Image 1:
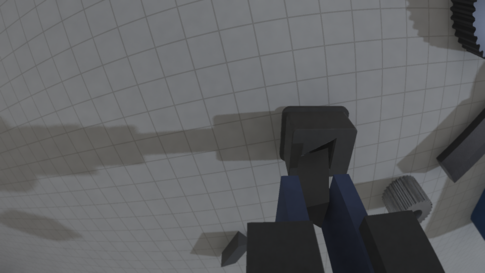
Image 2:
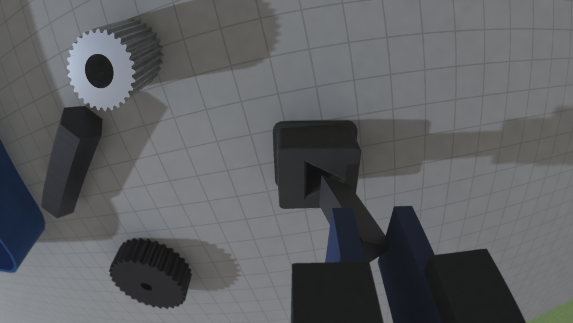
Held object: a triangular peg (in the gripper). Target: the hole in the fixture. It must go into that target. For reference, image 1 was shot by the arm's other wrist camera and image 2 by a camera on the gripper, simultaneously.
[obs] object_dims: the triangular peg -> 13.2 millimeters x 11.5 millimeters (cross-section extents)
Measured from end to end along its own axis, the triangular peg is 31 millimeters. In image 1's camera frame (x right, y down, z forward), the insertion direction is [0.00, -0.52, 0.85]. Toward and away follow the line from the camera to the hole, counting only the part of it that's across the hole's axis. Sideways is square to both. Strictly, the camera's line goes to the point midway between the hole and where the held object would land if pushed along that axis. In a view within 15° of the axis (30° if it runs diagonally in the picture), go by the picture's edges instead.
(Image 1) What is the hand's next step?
Tilt the triangular peg's back end 13° to the right and 7° further from the camera, pivoting on its tip. Shift the triangular peg 3.2 mm to the right and 2.5 mm further from the camera. Then guide it straight in.
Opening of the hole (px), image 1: (322, 155)
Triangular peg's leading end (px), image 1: (316, 159)
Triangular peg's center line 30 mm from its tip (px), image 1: (314, 211)
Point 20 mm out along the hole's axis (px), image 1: (335, 185)
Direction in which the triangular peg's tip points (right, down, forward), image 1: [0.25, -0.50, 0.83]
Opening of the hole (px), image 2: (318, 180)
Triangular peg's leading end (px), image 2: (330, 188)
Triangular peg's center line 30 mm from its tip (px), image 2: (368, 250)
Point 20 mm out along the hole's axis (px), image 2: (323, 218)
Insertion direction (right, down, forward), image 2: [0.00, -0.52, 0.85]
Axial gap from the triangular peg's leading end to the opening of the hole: 4.0 mm
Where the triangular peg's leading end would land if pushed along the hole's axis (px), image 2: (329, 182)
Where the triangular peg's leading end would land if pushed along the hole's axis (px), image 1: (314, 153)
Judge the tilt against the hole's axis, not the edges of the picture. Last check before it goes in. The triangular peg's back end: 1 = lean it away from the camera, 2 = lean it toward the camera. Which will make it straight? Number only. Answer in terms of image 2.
2
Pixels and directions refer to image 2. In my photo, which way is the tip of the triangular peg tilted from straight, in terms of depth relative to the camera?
Toward the camera
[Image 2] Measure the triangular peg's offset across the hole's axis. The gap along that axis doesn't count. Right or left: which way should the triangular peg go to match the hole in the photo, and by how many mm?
Left, 3.7 mm
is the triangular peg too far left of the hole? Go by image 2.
no
